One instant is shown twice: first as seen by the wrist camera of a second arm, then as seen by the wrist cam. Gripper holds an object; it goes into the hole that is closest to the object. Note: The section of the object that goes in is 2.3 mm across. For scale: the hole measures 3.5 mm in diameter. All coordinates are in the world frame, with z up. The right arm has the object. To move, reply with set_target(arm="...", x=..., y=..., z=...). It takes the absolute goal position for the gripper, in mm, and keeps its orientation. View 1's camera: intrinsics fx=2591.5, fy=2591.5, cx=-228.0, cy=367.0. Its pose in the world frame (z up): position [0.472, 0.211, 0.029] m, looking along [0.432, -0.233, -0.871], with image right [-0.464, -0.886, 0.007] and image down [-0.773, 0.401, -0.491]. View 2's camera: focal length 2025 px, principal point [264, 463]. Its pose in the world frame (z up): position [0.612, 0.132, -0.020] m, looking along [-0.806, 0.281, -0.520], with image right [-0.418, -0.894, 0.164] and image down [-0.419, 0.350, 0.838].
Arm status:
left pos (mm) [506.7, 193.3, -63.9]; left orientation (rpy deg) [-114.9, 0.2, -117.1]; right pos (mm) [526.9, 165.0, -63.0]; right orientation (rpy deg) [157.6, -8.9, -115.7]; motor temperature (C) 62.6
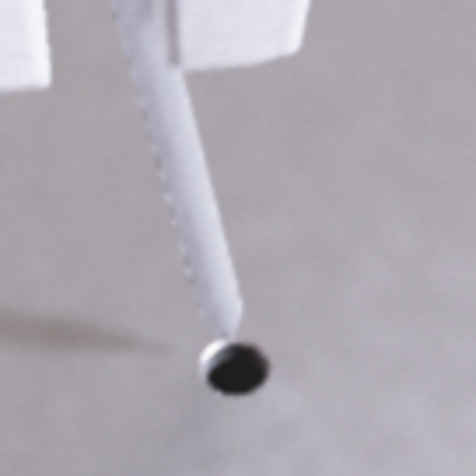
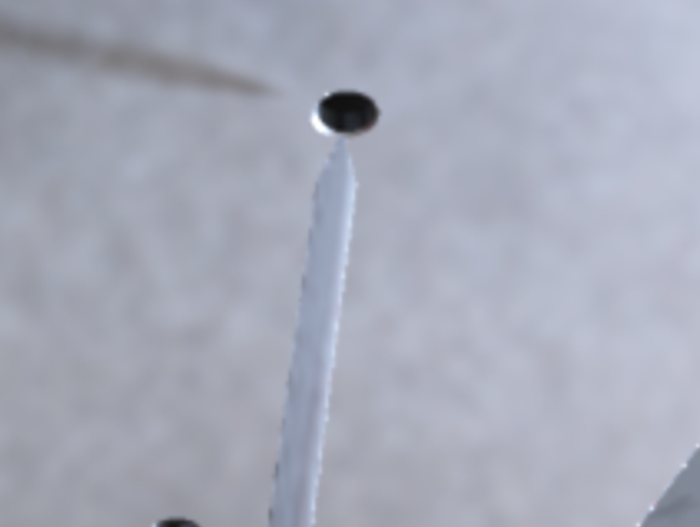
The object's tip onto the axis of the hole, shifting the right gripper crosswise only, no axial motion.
set_target(arm="right", x=526.3, y=164.9, z=-62.9)
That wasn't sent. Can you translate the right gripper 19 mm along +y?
set_target(arm="right", x=526.9, y=184.0, z=-63.0)
